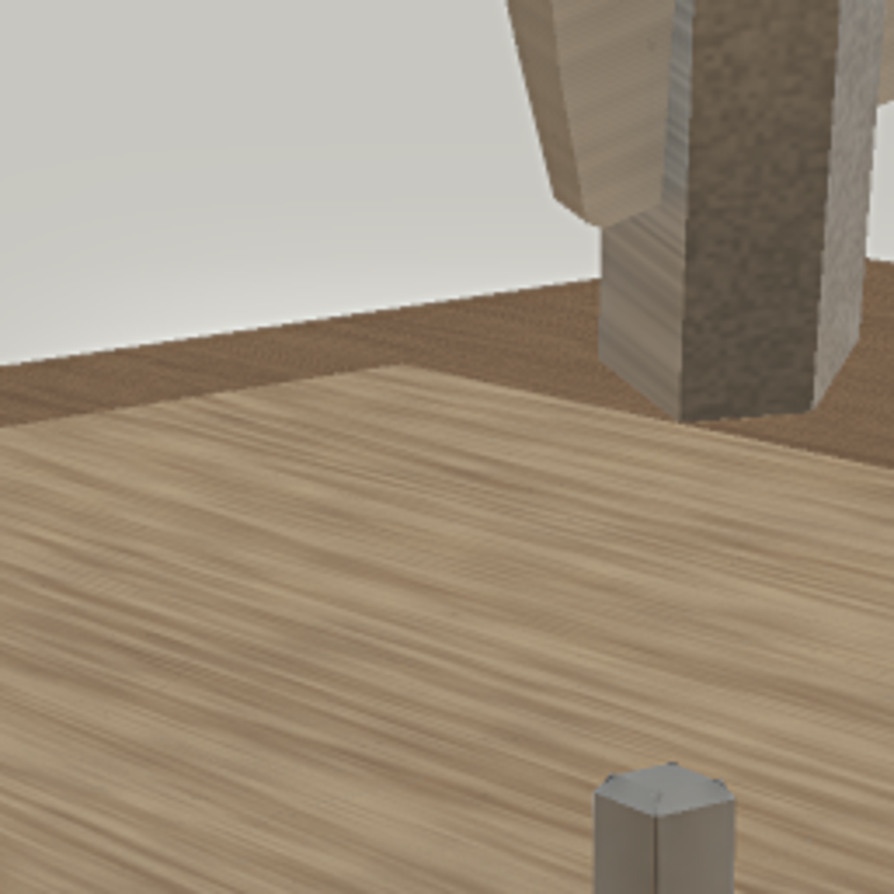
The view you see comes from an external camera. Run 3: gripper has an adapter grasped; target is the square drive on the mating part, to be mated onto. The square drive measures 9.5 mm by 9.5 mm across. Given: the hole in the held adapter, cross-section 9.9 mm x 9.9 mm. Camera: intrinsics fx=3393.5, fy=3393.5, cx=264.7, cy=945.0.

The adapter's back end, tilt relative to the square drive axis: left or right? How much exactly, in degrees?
1 degree right

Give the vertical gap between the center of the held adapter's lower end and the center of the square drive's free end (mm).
39.5

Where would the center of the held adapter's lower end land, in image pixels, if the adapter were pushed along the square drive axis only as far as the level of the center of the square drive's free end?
[717, 802]

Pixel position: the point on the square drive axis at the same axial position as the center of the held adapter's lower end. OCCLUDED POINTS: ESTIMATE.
[674, 336]

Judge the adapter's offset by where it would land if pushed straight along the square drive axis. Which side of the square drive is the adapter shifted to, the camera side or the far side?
The camera side, 7.3 mm.

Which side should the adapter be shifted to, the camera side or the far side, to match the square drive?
The far side, 7.3 mm.

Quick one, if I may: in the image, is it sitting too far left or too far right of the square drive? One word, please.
right

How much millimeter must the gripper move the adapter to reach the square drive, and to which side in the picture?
4.6 mm to the left

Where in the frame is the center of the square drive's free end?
[665, 777]

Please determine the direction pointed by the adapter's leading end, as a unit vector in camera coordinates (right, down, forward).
[0.06, 0.69, 0.72]

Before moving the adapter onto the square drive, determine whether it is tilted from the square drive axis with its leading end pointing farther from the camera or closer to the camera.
farther

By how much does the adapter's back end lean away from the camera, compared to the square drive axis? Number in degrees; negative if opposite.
-26

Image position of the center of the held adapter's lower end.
[728, 352]

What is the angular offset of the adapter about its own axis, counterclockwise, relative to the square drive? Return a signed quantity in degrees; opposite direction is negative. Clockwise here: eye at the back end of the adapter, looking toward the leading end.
0

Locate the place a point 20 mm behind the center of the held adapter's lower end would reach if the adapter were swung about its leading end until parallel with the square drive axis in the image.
[734, 107]

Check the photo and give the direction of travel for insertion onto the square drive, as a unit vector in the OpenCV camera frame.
[0.02, 0.94, 0.34]

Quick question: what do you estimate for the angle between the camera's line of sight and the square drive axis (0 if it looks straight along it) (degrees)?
73
